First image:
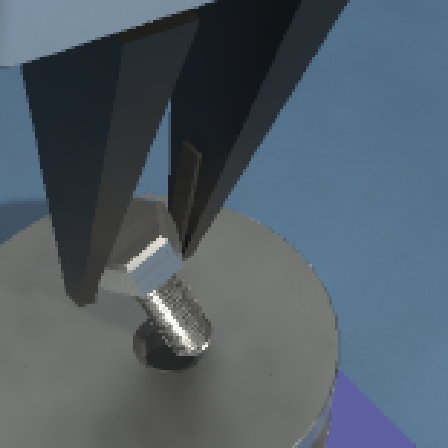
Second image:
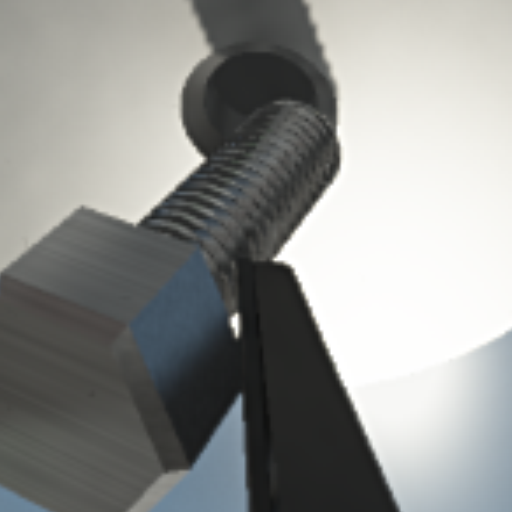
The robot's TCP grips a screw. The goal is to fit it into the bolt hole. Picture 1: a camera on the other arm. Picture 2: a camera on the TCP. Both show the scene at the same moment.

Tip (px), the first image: [191, 336]
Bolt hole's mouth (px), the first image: [169, 342]
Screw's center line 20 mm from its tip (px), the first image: [158, 286]
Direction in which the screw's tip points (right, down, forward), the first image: [0.30, 0.54, 0.79]
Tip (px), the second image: [294, 146]
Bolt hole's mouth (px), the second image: [258, 113]
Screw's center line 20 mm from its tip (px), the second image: [199, 251]
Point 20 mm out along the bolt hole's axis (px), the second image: [235, 246]
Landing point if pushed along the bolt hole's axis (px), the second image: [295, 137]
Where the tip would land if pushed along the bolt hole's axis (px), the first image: [191, 341]
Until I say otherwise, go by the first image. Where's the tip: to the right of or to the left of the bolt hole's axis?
Right
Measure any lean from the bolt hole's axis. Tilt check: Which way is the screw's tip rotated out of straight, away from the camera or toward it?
The tip is rotated 7° away from the camera.
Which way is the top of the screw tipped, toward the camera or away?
toward
